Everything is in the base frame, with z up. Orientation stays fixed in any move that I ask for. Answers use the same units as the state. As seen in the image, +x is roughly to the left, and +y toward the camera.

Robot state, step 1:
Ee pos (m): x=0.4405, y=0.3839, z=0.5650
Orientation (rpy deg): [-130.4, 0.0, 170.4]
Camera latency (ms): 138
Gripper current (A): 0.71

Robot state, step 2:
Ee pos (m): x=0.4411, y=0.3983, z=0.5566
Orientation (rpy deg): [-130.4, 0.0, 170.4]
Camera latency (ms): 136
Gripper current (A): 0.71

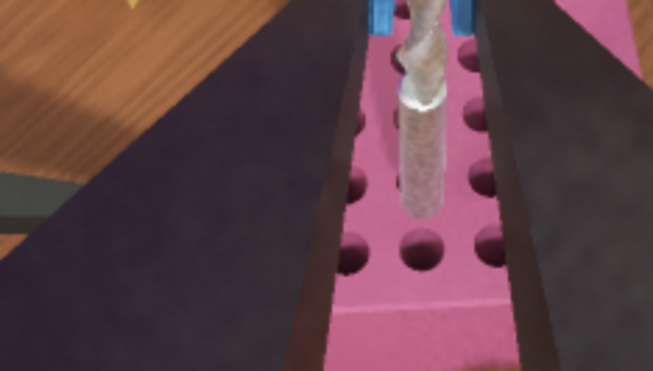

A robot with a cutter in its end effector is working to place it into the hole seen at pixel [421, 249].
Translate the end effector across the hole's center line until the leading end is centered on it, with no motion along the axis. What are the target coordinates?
x=0.4418, y=0.4024, z=0.5566

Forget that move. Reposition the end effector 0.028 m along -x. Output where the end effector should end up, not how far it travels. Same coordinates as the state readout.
x=0.4131, y=0.3983, z=0.5566

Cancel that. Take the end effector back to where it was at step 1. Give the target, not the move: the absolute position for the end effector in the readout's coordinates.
x=0.4405, y=0.3839, z=0.5650
